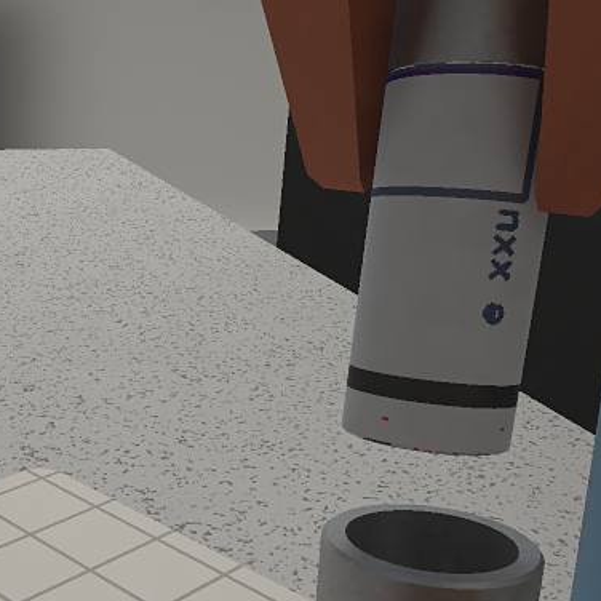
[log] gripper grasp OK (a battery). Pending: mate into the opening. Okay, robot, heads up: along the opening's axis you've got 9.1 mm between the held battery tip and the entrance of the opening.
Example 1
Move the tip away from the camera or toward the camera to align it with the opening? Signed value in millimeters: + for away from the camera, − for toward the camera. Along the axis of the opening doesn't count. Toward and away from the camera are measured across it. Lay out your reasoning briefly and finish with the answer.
Tip at (422, 439), opening at (430, 539)
Gap along the axis ≈ 9.1 mm
Pushed straight in, it lands at (412, 535)
Its miss has a component of 1.7 px away from the camera
Scale that way ≈ 3.92 px/mm
Offset = 1.7 / 3.92 = 0.4 mm
So: -0.4
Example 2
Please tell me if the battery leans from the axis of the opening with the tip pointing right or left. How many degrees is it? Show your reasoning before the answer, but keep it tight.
Tip at (422, 439)
30 mm back along its center line: (475, 85)
If it were straight, that would be at (462, 80)
The difference has a component of 12.8 px right
At about 12.99 px/mm, that's 12.8 / 12.99 = 1.0 mm
Its back end leans asin(1.0 / 30) = 2° that way, so its tip points left
So: 2 degrees left
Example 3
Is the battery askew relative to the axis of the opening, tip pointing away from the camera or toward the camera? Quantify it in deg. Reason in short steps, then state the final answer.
If it were straight, the battery would be seen about 75° from end-on
It's seen about 81° from end-on
Its back end leans 81 - 75 = 6° away from the camera, so its tip points toward the camera
So: 6 degrees toward
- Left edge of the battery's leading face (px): (341, 428)
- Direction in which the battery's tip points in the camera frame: [-0.09, 0.98, 0.18]
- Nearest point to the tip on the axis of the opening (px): (441, 442)
